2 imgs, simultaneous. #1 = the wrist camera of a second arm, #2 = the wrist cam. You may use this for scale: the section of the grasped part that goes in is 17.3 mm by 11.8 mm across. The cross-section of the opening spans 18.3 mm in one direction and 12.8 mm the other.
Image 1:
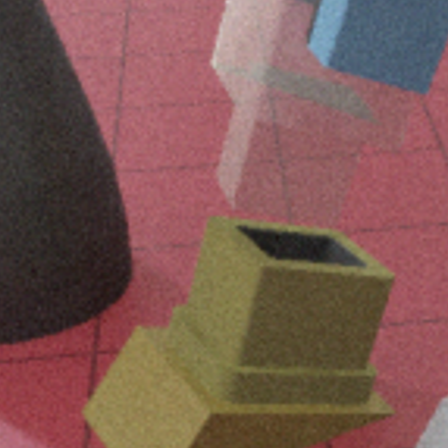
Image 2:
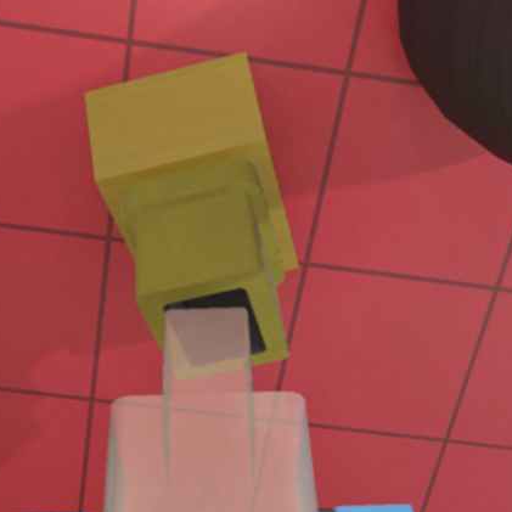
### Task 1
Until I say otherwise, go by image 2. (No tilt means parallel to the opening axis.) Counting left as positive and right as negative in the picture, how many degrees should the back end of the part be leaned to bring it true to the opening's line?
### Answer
-4°
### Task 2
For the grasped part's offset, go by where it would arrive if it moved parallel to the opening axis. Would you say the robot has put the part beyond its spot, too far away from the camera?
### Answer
No
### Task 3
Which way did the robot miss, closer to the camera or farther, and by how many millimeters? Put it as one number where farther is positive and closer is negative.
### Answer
-7.1 mm
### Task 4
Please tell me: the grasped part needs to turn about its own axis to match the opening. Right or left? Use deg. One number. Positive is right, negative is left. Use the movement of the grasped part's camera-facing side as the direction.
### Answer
-13
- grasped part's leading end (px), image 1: (275, 203)
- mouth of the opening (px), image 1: (302, 246)
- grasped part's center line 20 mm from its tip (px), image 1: (311, 81)
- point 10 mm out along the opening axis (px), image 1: (319, 188)
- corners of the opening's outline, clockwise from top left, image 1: (235, 225), (331, 236), (368, 267), (271, 258)
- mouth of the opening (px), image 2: (217, 329)
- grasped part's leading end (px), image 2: (207, 341)
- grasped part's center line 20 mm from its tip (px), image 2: (210, 469)
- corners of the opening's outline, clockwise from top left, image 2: (163, 306), (243, 288), (265, 351), (193, 366)
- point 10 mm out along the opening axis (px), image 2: (223, 383)
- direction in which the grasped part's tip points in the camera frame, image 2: [-0.03, -0.69, 0.72]
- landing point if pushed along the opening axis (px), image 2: (203, 304)
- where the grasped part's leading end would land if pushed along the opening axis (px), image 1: (265, 243)
